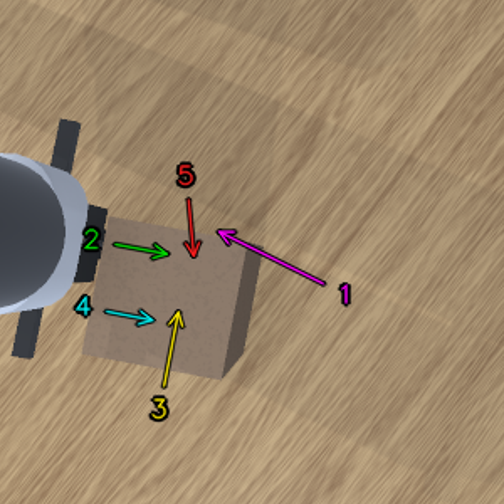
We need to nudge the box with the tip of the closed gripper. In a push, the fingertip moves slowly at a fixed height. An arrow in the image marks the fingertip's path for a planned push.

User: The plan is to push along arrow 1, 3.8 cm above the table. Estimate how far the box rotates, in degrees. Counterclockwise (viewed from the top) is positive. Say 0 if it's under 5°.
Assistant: 31
